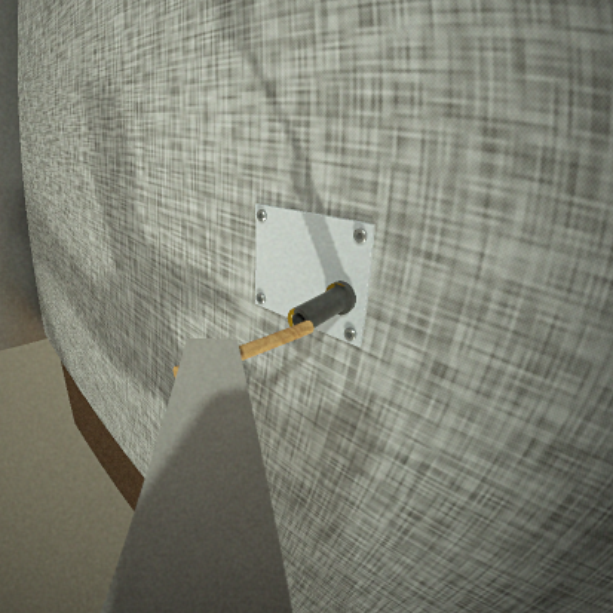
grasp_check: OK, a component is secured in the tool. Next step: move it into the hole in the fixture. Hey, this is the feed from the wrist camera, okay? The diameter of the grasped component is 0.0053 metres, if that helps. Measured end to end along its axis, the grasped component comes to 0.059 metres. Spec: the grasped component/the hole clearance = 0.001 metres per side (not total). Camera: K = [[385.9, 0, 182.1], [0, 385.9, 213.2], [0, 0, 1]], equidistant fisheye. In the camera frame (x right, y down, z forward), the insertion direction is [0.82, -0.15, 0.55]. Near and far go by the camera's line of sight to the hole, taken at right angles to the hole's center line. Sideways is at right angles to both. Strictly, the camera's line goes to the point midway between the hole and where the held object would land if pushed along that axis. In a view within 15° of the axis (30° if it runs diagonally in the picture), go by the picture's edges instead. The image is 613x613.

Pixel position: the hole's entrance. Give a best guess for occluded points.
(298, 321)
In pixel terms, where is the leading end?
(308, 326)
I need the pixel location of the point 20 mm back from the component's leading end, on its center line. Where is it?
(271, 341)
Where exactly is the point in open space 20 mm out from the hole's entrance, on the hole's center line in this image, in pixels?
(264, 338)
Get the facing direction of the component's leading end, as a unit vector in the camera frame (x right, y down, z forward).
[0.88, -0.10, 0.47]
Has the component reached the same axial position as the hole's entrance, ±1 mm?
yes
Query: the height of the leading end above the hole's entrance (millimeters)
0
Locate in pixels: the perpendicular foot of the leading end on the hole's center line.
(297, 321)
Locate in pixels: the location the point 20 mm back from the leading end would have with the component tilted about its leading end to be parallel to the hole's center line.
(275, 345)
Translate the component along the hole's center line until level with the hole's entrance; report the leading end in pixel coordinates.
(309, 326)
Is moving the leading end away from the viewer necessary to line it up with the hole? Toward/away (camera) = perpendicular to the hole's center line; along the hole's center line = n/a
yes
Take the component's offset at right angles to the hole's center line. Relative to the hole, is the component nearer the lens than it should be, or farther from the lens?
Nearer
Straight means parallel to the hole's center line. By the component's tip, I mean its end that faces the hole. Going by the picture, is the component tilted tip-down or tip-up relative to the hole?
tip-down
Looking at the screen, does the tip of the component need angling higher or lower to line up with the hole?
Higher
